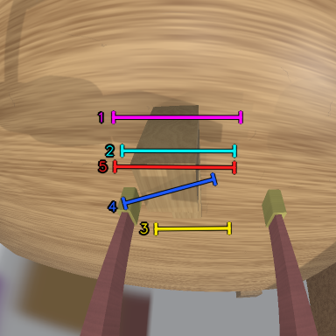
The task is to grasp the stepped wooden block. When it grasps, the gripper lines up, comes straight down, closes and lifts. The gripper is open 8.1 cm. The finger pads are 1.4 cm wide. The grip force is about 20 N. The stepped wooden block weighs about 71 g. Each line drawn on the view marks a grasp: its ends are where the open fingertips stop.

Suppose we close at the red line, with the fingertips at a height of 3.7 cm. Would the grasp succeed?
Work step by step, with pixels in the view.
Open fingertips: (114, 166) and (234, 167)
Way in: clear.
The fingers overlap it by 2.3 cm from their tips.
Width at the pads: 3.2 cm
Once gripped, the pads press on it head-on.
Weight: about 71 g
Center of mass: (177, 168), 1.6 cm horizontally from the middle of where it's gripped
The pads can hold that.
Answer: Yes
